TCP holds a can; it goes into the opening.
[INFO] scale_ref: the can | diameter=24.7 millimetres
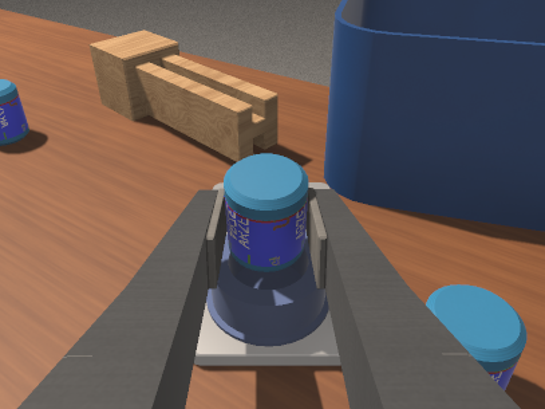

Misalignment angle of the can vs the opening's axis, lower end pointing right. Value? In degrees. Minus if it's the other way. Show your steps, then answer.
Lower end at (266, 245)
30 mm back along its center line: (266, 175)
If it were straight, that would be at (265, 168)
The difference has a component of 0.2 px right
At about 3.45 px/mm, that's 0.2 / 3.45 = 0.1 mm
Its top leans asin(0.1 / 30) = 0° that way
Final answer: 0
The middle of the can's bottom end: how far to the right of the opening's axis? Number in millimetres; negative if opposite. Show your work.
Lower end at (266, 245), opening at (268, 259)
Gap along the axis ≈ 1.7 mm
Pushed straight in, it lands at (266, 249)
Its miss has a component of 1.8 px left
Scale that way ≈ 3.07 px/mm
Offset = 1.8 / 3.07 = 0.6 mm
Final answer: -0.6
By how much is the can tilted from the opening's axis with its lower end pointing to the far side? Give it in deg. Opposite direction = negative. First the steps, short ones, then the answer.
If it were straight, the can would be seen about 48° from end-on
It's seen about 42° from end-on
Its top leans 48 - 42 = 6° to the near side, so its lower end points to the far side
Final answer: 6
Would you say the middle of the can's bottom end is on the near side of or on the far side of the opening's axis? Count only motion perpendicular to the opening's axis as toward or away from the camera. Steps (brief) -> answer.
Lower end at (266, 245), opening at (268, 259)
Gap along the axis ≈ 1.7 mm
Pushed straight in, it lands at (266, 249)
Its miss has a component of 10.0 px to the far side
Scale that way ≈ 2.13 px/mm
Offset = 10.0 / 2.13 = 4.7 mm
Final answer: Far side
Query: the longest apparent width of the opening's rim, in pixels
80
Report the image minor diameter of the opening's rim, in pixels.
56
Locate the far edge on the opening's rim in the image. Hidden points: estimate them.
(268, 233)
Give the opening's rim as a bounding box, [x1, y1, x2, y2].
[228, 233, 308, 289]
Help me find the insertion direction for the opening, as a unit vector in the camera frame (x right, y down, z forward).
[0.01, 0.84, 0.55]
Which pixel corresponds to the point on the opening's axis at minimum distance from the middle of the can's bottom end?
(268, 255)
